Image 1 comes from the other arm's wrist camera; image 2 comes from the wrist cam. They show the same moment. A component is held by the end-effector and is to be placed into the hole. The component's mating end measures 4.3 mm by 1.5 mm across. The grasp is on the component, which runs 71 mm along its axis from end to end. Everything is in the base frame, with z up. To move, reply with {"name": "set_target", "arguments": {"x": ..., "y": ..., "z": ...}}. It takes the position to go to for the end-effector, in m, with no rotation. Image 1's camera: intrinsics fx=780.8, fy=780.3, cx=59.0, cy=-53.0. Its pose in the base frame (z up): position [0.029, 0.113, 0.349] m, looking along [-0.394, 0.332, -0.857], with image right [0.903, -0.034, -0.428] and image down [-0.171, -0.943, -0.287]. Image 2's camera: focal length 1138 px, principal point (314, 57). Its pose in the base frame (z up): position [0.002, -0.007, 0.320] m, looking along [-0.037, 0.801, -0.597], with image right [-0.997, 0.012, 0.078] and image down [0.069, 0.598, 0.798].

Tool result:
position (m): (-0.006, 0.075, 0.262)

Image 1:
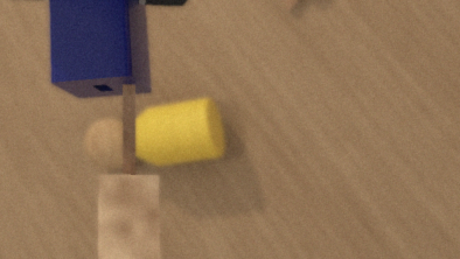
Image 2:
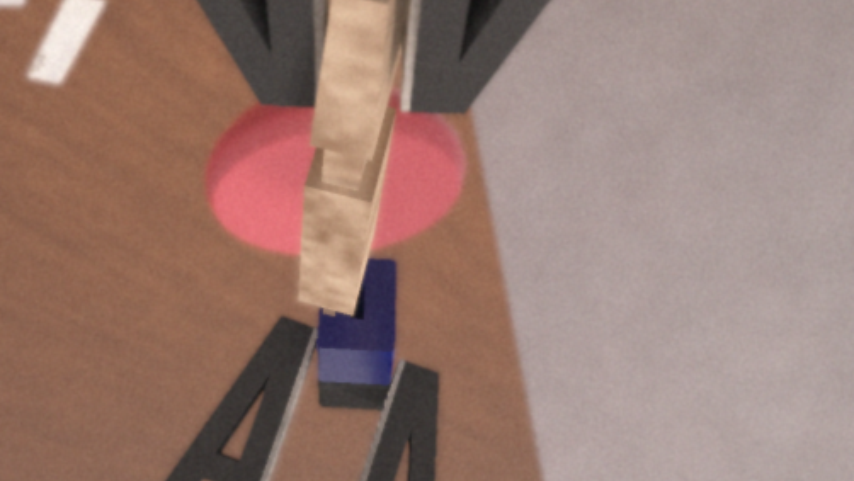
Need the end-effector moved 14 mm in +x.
{"name": "set_target", "arguments": {"x": 0.008, "y": 0.075, "z": 0.262}}
